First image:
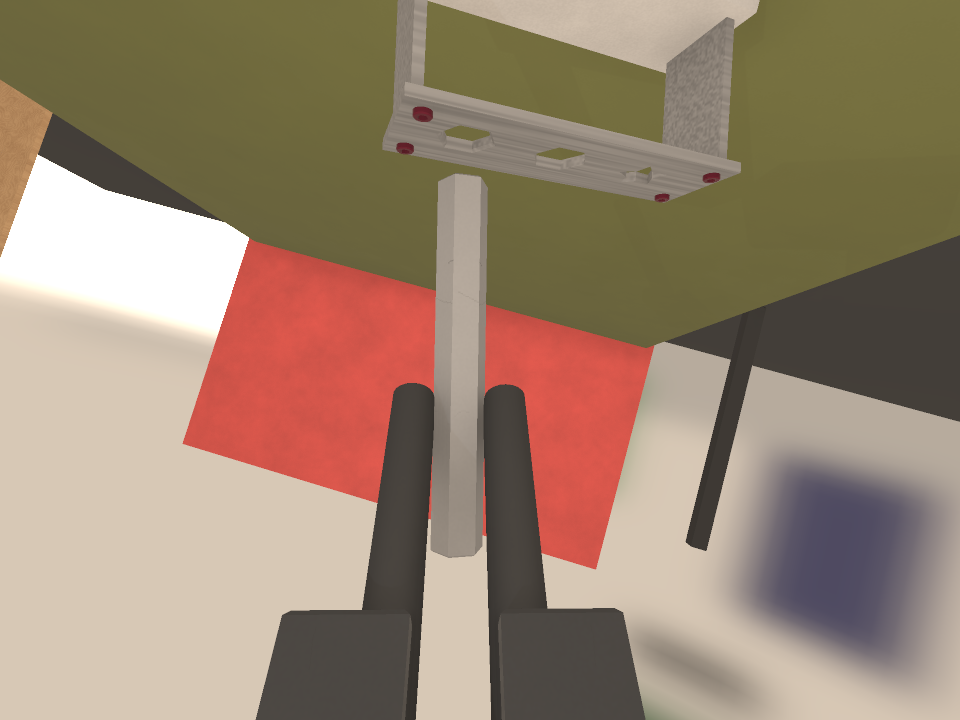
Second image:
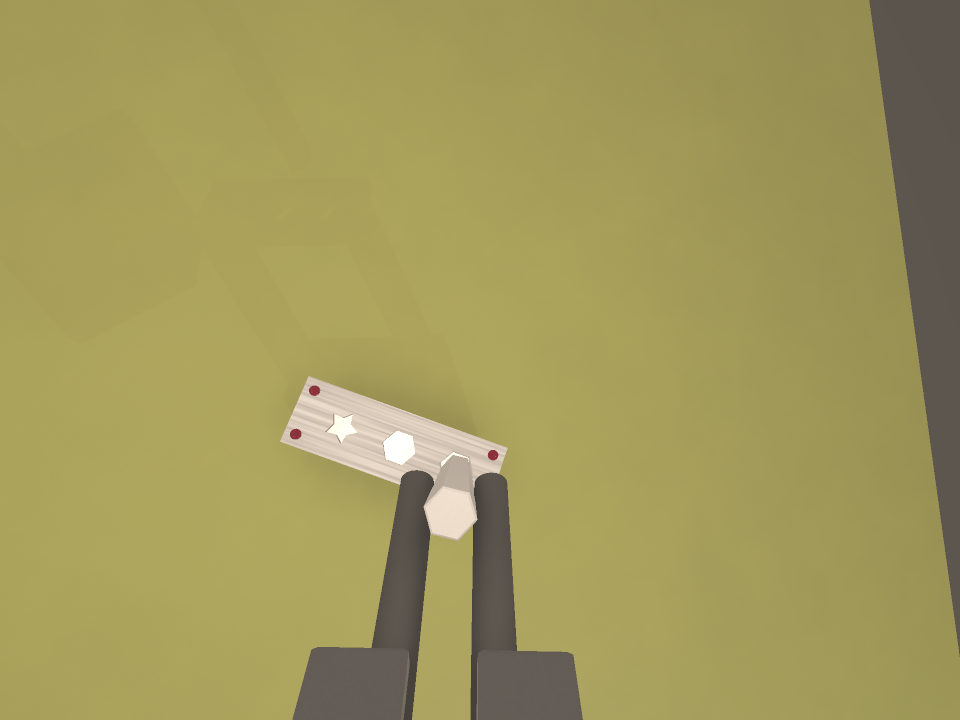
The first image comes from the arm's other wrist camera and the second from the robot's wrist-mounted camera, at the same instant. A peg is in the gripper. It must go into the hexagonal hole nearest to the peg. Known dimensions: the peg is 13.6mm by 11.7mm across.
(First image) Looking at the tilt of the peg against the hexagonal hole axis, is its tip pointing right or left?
Left
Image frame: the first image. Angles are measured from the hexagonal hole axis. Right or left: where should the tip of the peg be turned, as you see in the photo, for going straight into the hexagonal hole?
right
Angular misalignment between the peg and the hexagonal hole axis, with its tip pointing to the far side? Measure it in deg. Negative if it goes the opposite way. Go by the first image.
+5
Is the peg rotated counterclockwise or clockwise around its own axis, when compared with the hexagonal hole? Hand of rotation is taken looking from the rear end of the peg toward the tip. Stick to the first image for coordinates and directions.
Counterclockwise
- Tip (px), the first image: [463, 182]
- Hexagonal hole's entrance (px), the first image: [466, 140]
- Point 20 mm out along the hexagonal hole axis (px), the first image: [463, 215]
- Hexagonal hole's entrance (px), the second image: [456, 468]
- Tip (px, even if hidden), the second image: [457, 469]
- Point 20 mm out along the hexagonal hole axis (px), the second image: [456, 469]
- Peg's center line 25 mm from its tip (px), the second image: [455, 476]
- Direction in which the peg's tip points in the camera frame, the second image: [-0.04, 0.11, 0.99]
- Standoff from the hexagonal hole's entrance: 11.5 mm
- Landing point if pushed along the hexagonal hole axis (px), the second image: [456, 468]
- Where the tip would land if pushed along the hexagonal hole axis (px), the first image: [465, 139]
